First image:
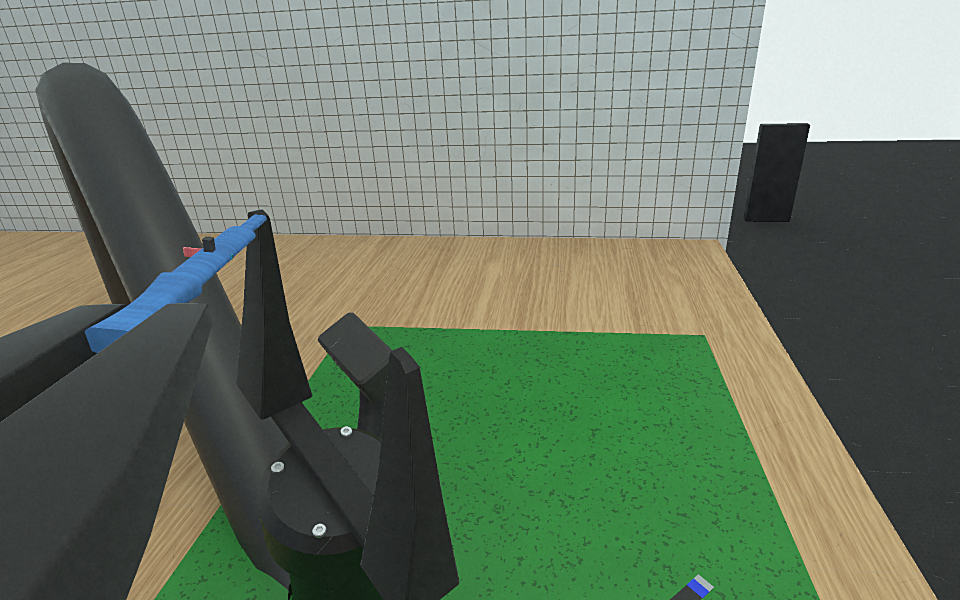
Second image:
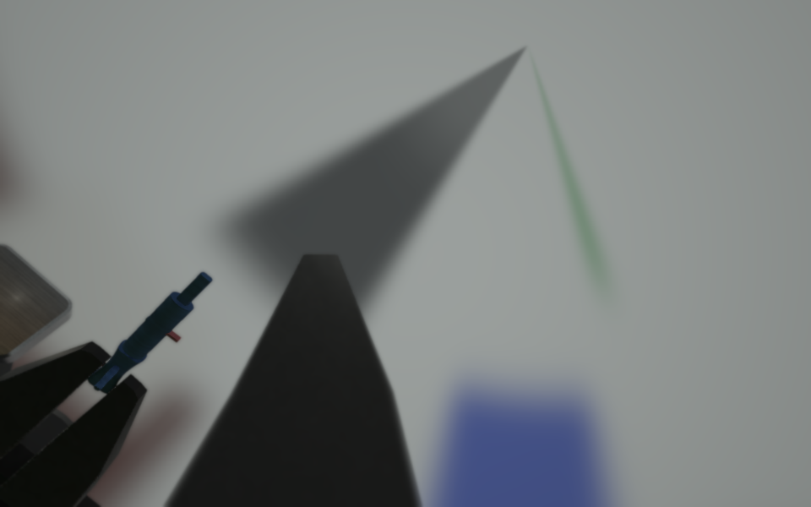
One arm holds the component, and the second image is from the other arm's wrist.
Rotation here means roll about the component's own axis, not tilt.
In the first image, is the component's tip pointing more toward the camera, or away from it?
Away
